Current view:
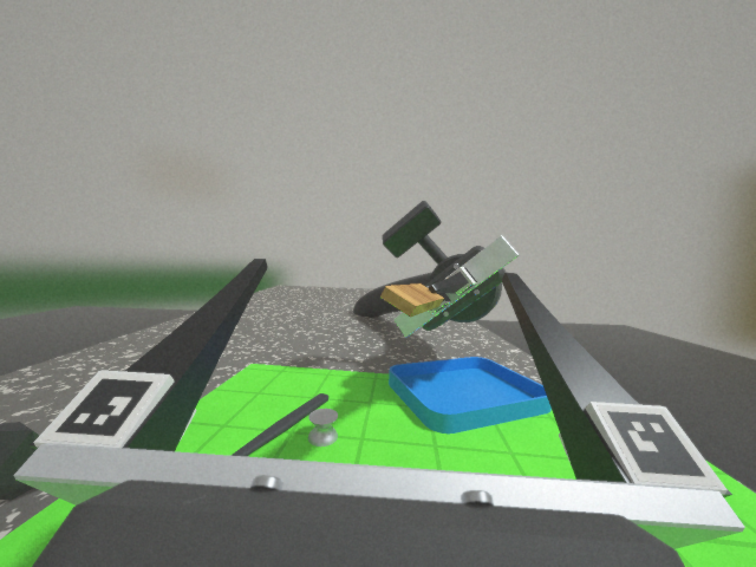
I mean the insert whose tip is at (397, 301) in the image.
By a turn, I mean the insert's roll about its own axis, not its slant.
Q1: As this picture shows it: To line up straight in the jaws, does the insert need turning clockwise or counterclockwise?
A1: clockwise

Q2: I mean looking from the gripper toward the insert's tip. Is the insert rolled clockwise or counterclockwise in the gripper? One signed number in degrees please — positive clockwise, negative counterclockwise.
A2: 22

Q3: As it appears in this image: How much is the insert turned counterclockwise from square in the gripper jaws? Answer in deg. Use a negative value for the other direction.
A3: 22

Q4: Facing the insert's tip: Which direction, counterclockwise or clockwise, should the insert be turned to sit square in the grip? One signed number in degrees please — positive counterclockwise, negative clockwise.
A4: -22
